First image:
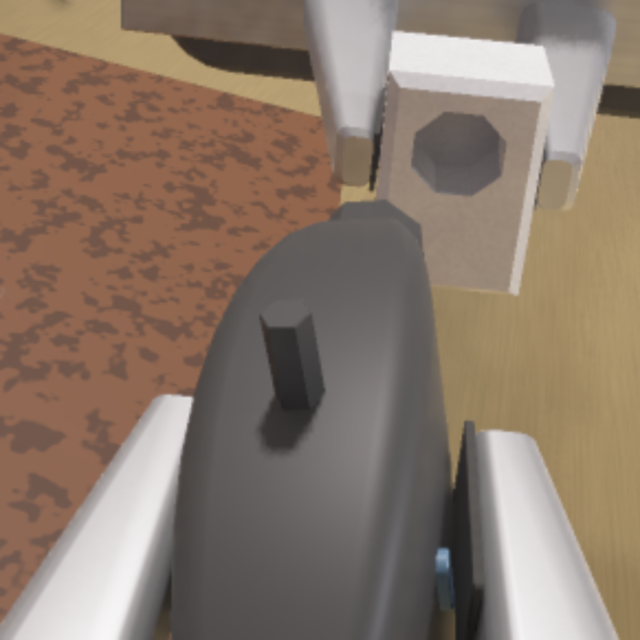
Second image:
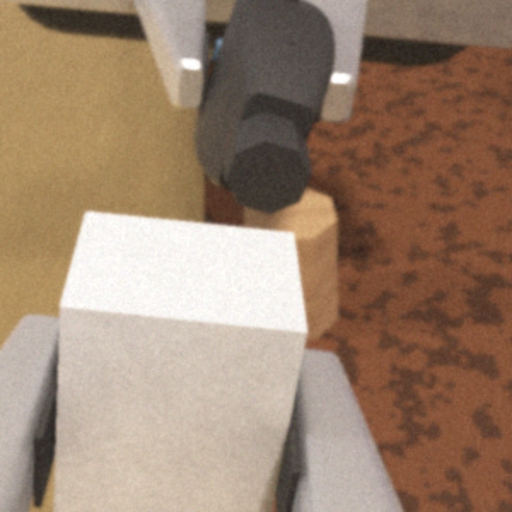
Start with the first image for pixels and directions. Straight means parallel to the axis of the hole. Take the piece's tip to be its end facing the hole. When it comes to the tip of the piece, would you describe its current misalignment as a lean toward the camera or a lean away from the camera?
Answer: Toward
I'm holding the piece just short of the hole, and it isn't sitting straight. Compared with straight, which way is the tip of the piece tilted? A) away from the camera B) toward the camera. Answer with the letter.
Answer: B
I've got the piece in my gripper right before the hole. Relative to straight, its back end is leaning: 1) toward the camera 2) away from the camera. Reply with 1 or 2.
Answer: 2
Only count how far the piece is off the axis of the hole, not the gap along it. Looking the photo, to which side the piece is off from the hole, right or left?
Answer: Left
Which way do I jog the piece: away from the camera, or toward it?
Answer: away
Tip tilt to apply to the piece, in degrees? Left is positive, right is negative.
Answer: +2°
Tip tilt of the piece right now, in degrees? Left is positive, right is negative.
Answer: -2°
